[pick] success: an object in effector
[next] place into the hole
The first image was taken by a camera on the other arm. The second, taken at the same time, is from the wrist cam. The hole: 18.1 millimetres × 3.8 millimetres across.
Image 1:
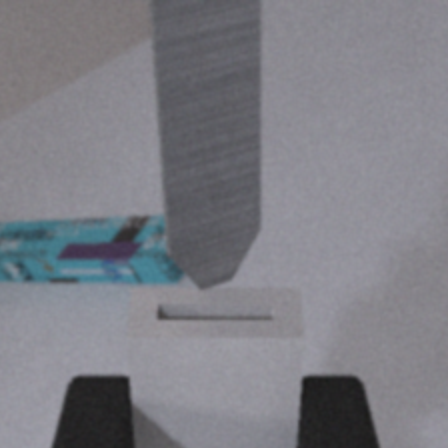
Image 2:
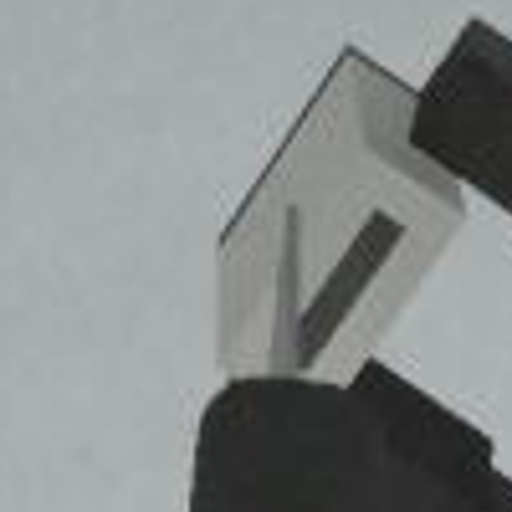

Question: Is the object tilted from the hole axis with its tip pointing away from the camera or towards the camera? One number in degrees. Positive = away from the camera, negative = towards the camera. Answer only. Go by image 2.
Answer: -1
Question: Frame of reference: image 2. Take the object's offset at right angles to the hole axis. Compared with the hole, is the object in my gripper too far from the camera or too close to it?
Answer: It's too close to the camera.
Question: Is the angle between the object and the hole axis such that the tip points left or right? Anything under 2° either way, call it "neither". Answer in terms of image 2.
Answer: neither
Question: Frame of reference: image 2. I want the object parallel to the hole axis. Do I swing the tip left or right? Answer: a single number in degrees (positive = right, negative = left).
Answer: -1
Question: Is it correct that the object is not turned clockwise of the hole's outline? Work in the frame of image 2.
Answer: Yes
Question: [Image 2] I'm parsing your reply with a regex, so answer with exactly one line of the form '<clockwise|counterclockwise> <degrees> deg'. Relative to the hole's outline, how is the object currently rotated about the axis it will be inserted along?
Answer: counterclockwise 27 deg
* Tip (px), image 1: [215, 284]
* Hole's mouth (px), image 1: [215, 311]
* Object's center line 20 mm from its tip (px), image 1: [211, 171]
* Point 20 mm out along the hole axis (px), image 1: [215, 198]
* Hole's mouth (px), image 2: [340, 292]
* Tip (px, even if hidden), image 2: [284, 257]
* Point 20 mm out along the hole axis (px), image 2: [348, 359]
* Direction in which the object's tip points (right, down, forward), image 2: [0.01, -0.52, 0.85]
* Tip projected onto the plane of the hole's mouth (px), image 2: [284, 256]
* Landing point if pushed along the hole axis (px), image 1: [215, 285]
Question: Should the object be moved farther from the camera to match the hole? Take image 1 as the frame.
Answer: No
